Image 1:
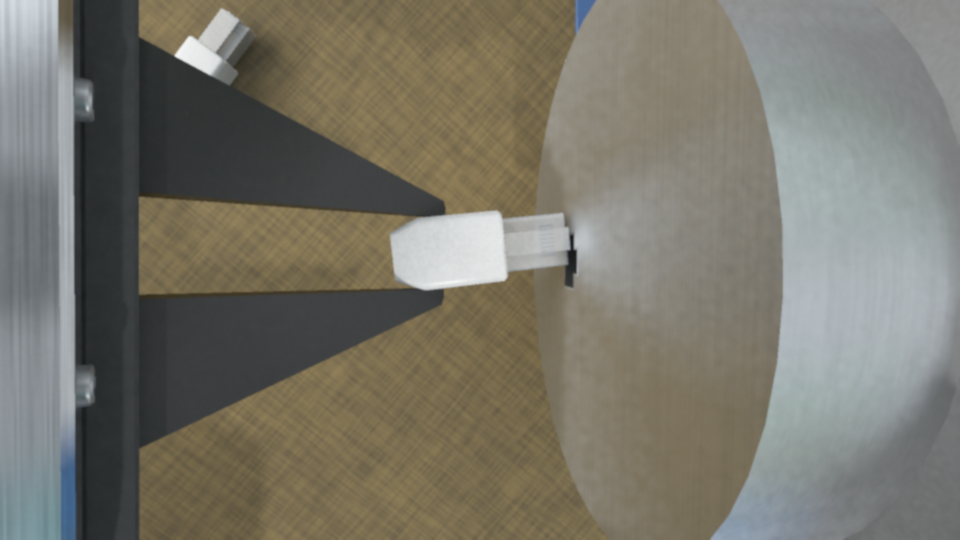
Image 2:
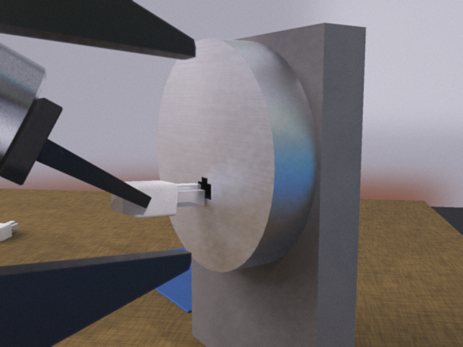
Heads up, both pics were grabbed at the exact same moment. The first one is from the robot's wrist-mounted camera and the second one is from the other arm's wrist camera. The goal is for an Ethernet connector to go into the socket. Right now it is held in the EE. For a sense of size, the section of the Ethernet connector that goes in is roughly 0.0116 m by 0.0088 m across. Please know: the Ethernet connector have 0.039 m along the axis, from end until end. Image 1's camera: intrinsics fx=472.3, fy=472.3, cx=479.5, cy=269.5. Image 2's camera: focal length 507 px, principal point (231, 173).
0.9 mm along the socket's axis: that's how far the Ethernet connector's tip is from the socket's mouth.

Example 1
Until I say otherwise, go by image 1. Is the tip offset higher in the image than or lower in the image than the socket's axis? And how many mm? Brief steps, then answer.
Tip at (561, 239), socket at (569, 260)
Gap along the axis ≈ 0.9 mm
Pushed straight in, it lands at (565, 239)
Its miss has a component of 21.7 px up in the image
Scale that way ≈ 4.38 px/mm
Offset = 21.7 / 4.38 = 5.0 mm
So: Higher, 5.0 mm
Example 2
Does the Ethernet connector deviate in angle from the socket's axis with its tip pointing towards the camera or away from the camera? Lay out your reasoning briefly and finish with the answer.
If it were straight, the Ethernet connector would be seen about 74° from end-on
It's seen about 70° from end-on
Its tail end leans 74 - 70 = 4° towards the camera, so its tip points away from the camera
So: Away
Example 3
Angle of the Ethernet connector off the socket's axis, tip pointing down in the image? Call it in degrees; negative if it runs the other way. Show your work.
Tip at (561, 239)
30 mm back along its center line: (432, 253)
If it were straight, that would be at (430, 239)
The difference has a component of 13.5 px down in the image
At about 4.51 px/mm, that's 13.5 / 4.51 = 3.0 mm
Its tail end leans asin(3.0 / 30) = 6° that way, so its tip points up in the image
So: -6
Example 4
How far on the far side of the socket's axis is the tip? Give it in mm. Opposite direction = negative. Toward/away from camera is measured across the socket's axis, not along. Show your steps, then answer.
Image 1: tip at (561, 239), socket at (569, 260)
Image 2: tip at (197, 196), socket at (204, 190)
Let g be the gap along the axis, d the offset away from image 1's camera, and s the offset downward in image 1
s ≈ -5.0 mm
In image 1 it looks 1.8 mm out along the axis: 0.95 g + 0.3 d + 0.01 s = 1.8
In image 2 it looks 2.3 mm across the axis (down is positive): 0.98 d + 0.18 s = 2.3
Solving: g = 0.9 mm, d = 3.3 mm
So: 3.3
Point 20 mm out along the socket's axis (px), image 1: (481, 261)
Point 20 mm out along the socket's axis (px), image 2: (162, 194)
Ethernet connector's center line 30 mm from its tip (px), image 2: (136, 199)
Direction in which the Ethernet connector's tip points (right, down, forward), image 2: [0.79, -0.02, 0.62]
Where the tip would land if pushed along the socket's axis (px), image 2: (199, 195)
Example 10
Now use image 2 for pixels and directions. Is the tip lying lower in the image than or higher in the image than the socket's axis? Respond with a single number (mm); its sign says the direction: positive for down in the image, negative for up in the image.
2.2
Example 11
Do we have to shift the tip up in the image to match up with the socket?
Yes
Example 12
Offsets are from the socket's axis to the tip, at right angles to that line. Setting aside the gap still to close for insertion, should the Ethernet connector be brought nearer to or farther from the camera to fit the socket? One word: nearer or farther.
nearer
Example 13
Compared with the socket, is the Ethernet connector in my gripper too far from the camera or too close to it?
It's too far from the camera.
